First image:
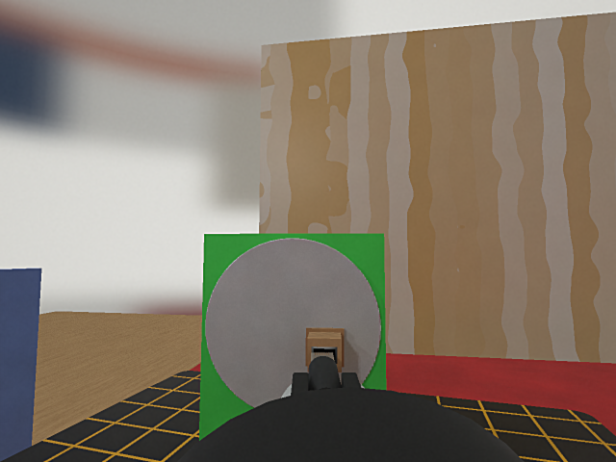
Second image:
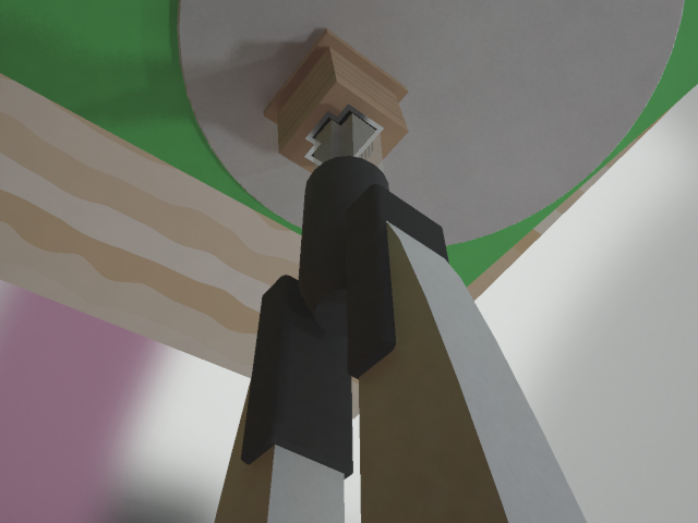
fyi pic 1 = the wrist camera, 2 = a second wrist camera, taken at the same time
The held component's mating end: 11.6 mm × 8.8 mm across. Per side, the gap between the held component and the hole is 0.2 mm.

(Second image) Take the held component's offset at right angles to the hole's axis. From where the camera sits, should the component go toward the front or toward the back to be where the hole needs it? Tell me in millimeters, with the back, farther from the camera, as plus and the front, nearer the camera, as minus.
+1.5 mm

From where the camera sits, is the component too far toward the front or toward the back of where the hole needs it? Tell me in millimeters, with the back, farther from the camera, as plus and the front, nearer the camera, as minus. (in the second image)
-1.5 mm

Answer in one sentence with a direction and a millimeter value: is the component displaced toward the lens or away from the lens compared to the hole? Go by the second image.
It is displaced 1.5 mm toward the lens.

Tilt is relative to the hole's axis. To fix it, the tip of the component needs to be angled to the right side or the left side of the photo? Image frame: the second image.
It needs to be angled to the left side.

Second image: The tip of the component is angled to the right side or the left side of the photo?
It is angled to the right side.
